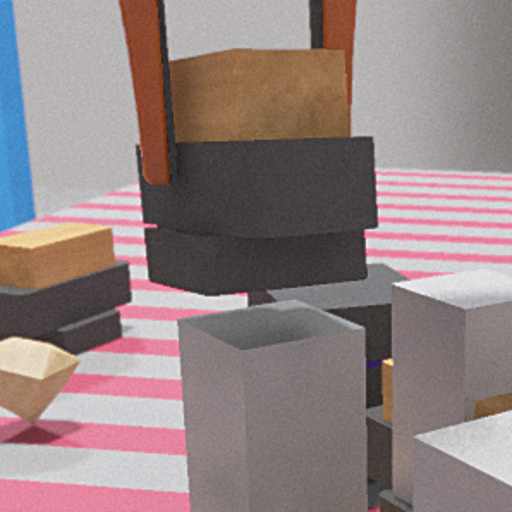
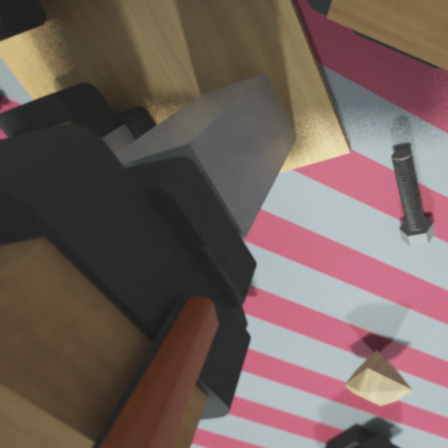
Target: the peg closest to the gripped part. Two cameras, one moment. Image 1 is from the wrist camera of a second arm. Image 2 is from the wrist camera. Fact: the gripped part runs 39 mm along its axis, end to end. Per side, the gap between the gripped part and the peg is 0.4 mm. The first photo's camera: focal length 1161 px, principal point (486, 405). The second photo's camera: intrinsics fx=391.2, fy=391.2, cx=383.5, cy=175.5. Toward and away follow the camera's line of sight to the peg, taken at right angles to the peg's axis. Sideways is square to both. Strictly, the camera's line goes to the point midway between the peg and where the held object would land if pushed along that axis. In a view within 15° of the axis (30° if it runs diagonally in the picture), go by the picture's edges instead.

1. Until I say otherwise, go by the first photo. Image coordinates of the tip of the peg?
(270, 323)

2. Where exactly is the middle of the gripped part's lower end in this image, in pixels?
(256, 280)

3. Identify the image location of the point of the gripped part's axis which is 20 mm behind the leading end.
(248, 169)

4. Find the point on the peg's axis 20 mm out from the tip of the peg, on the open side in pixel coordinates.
(266, 216)

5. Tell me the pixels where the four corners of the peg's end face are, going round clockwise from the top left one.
(176, 318), (294, 299), (365, 327), (241, 350)

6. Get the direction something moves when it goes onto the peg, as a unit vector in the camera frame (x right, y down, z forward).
[-0.02, 0.94, 0.33]

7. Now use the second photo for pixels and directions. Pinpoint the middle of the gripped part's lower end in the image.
(160, 229)

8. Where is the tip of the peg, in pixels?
(169, 208)

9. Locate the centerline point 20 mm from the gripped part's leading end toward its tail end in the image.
(104, 312)

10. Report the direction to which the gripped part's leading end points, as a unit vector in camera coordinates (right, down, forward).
[0.00, -0.58, 0.81]

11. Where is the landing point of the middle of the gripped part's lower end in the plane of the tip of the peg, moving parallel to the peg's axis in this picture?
(178, 207)

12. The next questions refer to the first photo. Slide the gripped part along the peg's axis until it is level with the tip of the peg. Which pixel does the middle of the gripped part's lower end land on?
(258, 324)

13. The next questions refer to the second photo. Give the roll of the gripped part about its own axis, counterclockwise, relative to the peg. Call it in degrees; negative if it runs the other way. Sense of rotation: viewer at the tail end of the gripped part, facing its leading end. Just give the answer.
-4

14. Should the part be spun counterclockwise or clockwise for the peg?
Counterclockwise

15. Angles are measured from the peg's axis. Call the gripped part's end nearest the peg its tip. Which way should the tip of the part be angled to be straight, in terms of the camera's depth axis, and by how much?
Away from the camera, 5°

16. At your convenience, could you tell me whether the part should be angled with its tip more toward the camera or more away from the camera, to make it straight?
Away

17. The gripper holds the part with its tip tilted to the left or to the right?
The tip is tilted to the left.

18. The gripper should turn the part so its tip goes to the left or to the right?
So the tip goes to the right.

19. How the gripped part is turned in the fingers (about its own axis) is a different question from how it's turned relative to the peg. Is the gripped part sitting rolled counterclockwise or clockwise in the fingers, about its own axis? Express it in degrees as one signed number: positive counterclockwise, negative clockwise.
16

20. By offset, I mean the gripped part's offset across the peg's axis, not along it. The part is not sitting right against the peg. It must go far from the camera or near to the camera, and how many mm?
Far from the camera, by 1.6 mm.

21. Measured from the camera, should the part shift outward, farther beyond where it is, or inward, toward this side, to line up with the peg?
Outward

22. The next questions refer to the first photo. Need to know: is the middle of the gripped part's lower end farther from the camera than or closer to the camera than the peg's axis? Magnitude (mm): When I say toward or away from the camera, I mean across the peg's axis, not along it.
0.5 mm closer
